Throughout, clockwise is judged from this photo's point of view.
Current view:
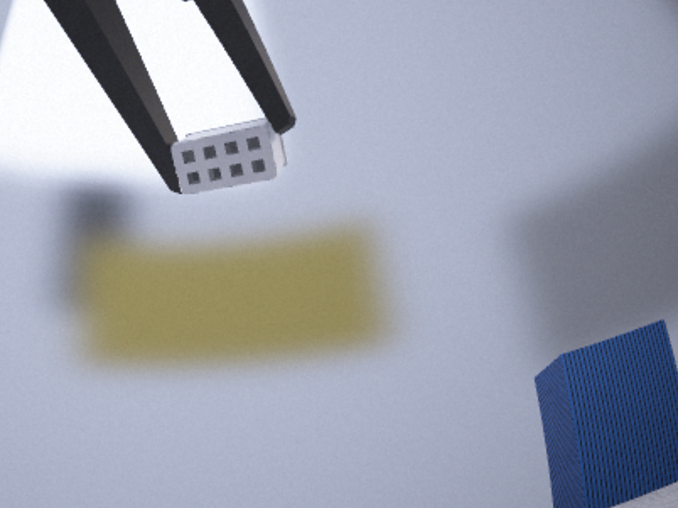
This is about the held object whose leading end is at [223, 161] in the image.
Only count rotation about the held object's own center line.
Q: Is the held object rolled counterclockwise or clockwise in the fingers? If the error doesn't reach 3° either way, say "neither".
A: clockwise
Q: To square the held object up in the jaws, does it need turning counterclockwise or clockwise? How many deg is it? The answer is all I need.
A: 21° counterclockwise
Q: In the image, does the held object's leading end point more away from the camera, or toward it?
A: toward
